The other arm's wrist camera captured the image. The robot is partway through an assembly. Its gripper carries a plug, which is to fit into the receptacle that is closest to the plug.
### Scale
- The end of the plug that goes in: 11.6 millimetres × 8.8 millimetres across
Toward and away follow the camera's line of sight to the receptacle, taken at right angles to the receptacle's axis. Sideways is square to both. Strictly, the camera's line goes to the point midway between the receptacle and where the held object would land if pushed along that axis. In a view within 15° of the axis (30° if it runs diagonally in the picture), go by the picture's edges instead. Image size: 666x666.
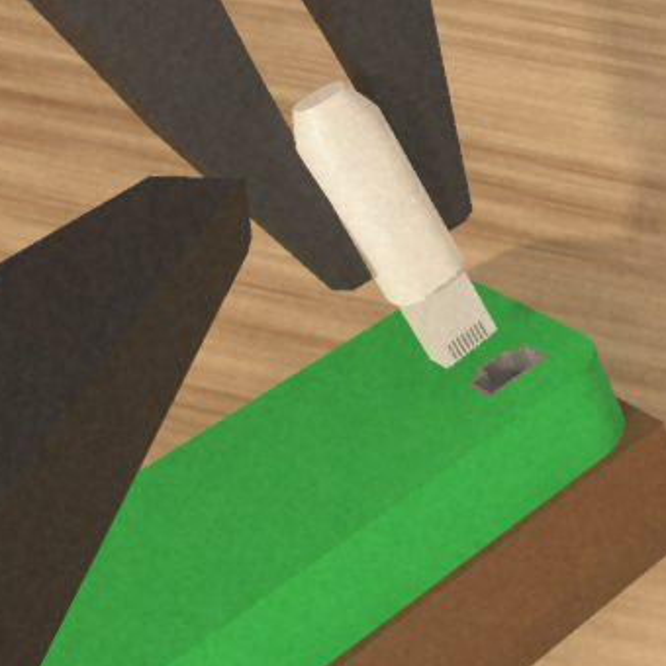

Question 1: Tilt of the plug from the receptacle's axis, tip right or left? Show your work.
Tip at (464, 345)
50 mm back along its center line: (328, 112)
If it were straight, that would be at (349, 100)
The difference has a component of 24.6 px left
At about 6.24 px/mm, that's 24.6 / 6.24 = 3.9 mm
Its rear end leans asin(3.9 / 50) = 4° that way, so its tip points right
Answer: right

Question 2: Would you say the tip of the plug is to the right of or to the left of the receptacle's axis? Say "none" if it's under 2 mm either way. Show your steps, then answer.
Tip at (464, 345), receptacle at (508, 370)
Gap along the axis ≈ 9.6 mm
Pushed straight in, it lands at (484, 387)
Its miss has a component of 28.8 px left
Scale that way ≈ 5.46 px/mm
Offset = 28.8 / 5.46 = 5.3 mm
Answer: left

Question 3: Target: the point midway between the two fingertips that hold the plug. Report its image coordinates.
(406, 255)
